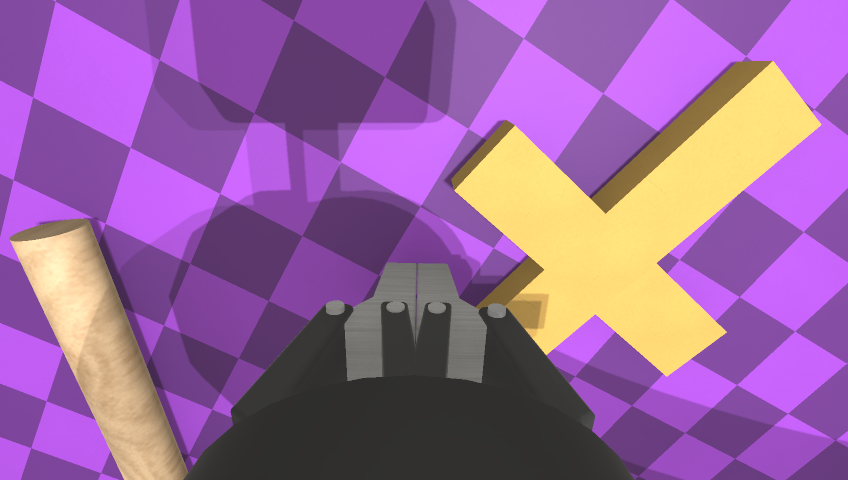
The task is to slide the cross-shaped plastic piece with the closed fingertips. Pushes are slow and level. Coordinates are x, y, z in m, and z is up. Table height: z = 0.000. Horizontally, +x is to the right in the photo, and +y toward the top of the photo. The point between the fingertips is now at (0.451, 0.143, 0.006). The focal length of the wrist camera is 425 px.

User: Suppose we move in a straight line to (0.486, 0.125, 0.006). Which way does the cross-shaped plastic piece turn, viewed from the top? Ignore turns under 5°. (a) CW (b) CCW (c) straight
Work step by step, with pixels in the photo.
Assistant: The push goes from (416, 287) to (517, 334).
In the photo, it goes mostly right.
The center of mass is at (592, 257).
The push's line passes below the center of mass.
Pushing right, below the center of mass, turns it counterclockwise.
Answer: b

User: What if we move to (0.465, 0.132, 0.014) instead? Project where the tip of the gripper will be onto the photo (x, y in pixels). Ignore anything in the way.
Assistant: (460, 328)
